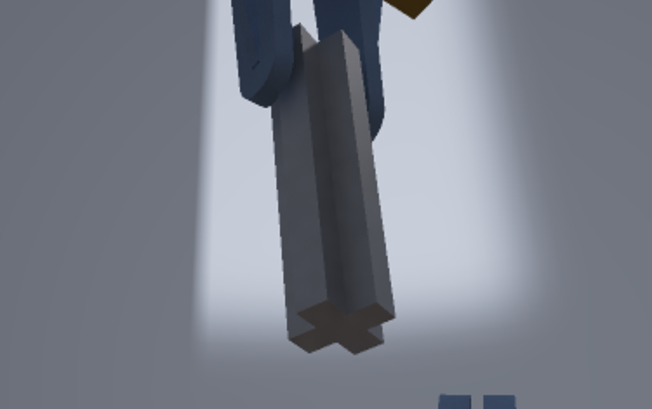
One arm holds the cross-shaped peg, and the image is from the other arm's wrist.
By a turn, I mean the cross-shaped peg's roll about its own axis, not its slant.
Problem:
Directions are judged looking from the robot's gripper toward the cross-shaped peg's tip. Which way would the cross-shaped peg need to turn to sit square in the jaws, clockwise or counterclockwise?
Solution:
clockwise
